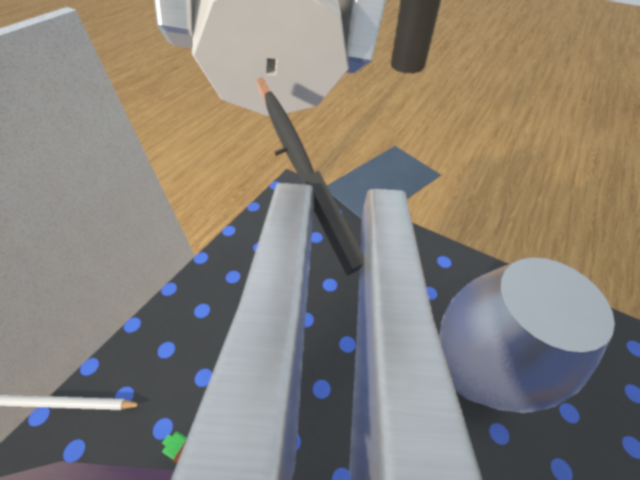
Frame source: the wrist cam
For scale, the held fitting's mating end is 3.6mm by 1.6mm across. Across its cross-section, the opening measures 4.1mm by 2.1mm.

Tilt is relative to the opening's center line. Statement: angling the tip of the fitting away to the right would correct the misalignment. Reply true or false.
true
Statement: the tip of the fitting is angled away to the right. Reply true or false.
false
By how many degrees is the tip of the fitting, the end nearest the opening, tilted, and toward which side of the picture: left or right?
21° to the left
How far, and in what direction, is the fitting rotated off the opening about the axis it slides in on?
11 degrees counterclockwise
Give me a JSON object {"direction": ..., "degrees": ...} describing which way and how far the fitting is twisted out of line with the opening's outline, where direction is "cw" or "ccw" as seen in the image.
{"direction": "ccw", "degrees": 11}
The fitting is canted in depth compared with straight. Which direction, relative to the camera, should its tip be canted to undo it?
Away from the camera
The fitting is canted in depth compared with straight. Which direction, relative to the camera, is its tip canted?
Toward the camera
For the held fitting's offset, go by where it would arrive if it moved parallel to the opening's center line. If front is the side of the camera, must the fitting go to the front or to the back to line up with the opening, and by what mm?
To the front, 0.6 mm.
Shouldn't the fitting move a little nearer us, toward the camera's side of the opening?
Yes
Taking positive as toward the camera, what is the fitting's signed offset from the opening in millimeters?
-0.6 mm
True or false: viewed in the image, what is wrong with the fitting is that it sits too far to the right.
False
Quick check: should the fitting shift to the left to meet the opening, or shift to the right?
It should shift to the right.
